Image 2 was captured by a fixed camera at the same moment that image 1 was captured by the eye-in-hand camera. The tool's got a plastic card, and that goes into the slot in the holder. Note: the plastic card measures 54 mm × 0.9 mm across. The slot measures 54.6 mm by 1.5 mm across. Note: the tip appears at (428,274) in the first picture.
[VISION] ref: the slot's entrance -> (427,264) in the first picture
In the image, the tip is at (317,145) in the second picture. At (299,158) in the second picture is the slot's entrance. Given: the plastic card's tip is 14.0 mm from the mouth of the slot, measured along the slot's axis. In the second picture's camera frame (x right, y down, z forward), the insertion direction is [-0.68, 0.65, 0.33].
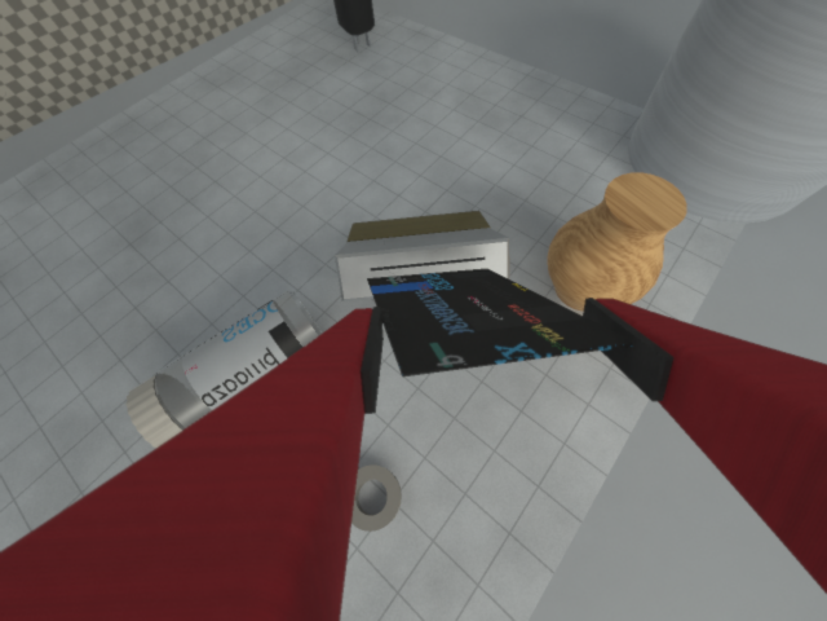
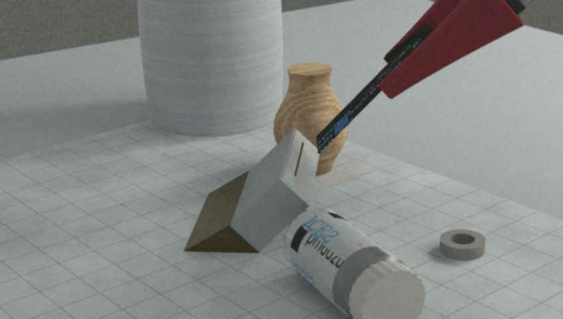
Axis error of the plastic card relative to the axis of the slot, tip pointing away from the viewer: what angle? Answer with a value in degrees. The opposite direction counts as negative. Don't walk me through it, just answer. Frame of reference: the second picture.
-10
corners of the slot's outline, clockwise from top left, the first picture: (371,268), (483,257), (483,260), (372,271)
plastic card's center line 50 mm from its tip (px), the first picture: (468,308)
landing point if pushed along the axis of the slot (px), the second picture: (301,160)
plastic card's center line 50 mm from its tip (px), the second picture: (377,84)

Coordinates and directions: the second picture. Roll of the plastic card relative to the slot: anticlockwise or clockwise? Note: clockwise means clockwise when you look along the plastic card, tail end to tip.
clockwise

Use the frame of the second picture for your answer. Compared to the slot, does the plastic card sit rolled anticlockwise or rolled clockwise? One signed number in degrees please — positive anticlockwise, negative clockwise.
-3
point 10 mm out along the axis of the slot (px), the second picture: (310,147)
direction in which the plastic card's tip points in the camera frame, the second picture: [-0.69, 0.70, 0.16]
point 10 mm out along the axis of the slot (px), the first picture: (428,268)
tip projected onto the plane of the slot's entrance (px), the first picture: (426,267)
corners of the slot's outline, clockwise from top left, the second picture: (302,142), (303,143), (296,176), (294,174)

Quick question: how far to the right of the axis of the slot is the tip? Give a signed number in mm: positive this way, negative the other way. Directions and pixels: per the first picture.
-0.2

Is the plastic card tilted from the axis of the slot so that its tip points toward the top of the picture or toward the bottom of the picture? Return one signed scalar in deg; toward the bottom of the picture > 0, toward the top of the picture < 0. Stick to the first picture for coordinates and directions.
1

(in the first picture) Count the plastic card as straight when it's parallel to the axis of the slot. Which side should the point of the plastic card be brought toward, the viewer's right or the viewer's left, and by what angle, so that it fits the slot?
The viewer's right, 11°

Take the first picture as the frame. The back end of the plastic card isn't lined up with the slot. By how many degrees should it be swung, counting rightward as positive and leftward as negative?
-11°
